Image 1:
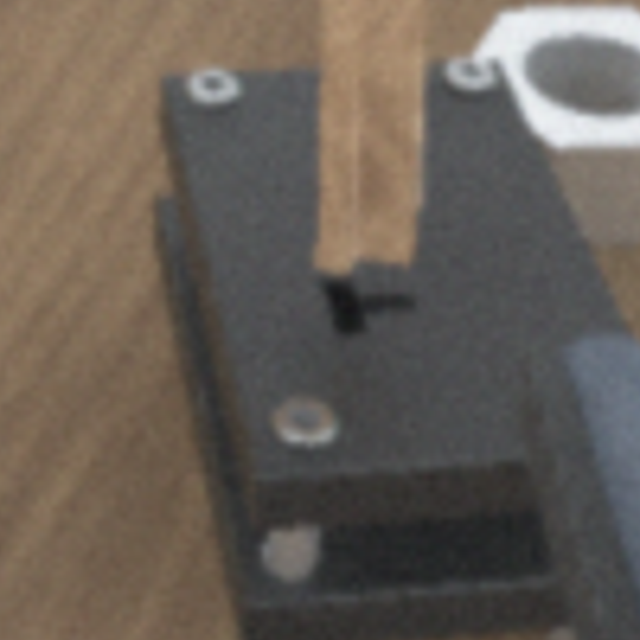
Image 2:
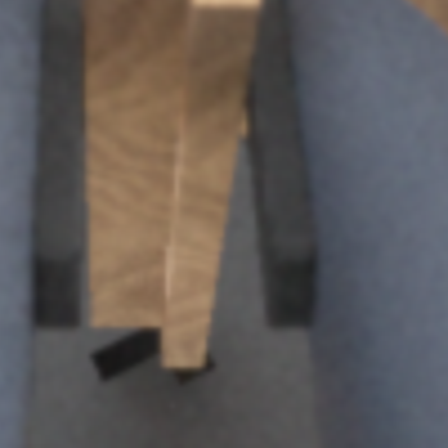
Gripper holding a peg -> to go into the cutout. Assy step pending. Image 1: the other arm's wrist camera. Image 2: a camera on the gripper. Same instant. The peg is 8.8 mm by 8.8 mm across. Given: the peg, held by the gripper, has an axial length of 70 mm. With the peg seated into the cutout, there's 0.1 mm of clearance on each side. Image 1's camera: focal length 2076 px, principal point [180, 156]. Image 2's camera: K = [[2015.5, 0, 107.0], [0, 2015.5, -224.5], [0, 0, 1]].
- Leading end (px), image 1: [370, 251]
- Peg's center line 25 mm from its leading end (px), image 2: [152, 212]
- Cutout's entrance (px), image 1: [370, 304]
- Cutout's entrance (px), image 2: [143, 344]
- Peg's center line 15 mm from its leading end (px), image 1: [374, 125]
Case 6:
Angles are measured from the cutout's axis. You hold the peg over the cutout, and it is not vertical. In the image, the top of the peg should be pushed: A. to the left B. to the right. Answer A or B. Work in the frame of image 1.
B
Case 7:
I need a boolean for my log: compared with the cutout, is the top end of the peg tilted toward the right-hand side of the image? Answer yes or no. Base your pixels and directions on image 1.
no
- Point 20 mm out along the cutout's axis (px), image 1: [390, 149]
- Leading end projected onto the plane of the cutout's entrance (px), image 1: [363, 304]
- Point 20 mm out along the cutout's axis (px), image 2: [126, 258]
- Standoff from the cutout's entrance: 7.0 mm
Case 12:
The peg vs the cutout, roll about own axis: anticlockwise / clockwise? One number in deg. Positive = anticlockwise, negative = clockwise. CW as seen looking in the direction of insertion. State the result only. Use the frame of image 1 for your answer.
-26
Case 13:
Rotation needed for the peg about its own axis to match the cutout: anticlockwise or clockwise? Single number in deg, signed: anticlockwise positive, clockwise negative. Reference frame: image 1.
26
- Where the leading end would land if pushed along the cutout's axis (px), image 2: [151, 340]
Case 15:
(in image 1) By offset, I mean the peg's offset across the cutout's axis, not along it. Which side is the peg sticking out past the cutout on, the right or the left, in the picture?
left
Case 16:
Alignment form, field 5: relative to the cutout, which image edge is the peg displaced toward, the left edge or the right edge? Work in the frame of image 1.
Left edge
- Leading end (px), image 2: [146, 312]
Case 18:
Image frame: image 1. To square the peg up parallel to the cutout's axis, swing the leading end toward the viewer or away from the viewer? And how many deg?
4° away
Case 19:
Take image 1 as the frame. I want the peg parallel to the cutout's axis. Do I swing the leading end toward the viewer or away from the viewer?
Away
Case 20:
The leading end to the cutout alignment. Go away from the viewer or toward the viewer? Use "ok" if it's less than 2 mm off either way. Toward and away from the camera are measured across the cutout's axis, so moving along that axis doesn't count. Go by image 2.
ok
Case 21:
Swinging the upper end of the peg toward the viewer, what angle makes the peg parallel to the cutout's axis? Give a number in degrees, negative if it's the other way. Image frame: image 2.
-4
